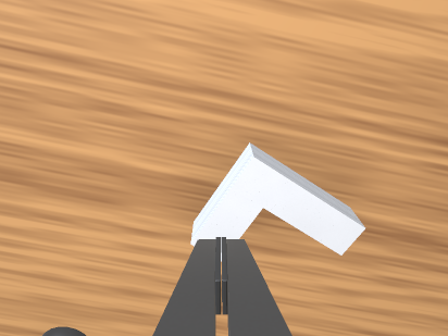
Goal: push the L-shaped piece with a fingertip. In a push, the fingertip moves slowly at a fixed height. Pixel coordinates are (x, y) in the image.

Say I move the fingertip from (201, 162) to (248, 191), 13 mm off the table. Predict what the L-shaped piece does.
It slides along with almost no turn.
